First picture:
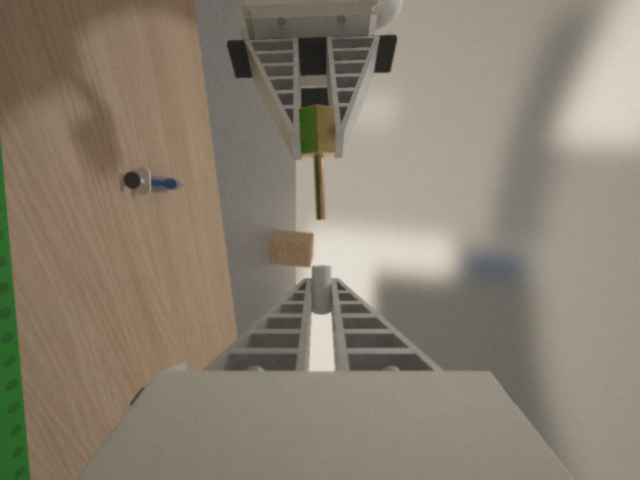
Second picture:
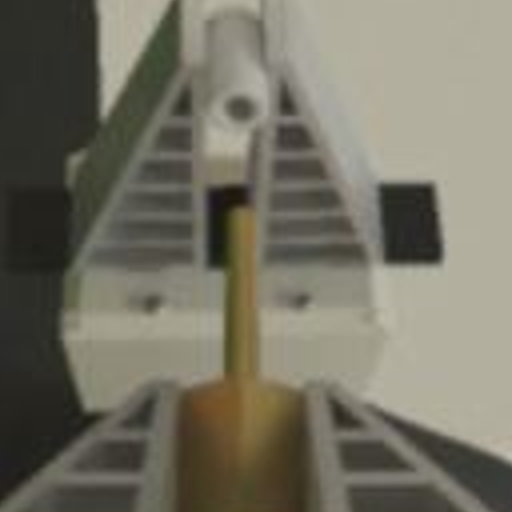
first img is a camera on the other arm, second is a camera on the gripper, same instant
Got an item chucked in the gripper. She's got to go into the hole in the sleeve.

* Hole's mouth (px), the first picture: (321, 265)
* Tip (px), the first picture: (320, 219)
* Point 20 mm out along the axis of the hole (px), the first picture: (321, 227)
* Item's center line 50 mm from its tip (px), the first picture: (316, 115)
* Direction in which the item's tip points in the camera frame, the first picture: [0.04, 0.99, 0.16]
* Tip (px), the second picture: (242, 217)
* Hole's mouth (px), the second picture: (237, 111)
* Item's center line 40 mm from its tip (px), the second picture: (241, 462)
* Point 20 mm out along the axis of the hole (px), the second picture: (242, 194)
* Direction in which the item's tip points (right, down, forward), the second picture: [-0.01, -0.82, 0.57]
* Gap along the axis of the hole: 23.9 mm
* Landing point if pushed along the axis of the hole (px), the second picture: (235, 116)
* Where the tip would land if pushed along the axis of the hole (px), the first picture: (320, 266)
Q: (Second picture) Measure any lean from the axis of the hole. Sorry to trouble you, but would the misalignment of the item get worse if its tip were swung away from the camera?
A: No
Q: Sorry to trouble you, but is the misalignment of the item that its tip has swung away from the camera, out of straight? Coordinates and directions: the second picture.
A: No
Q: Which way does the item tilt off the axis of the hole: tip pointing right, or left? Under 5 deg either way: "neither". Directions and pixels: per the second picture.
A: neither
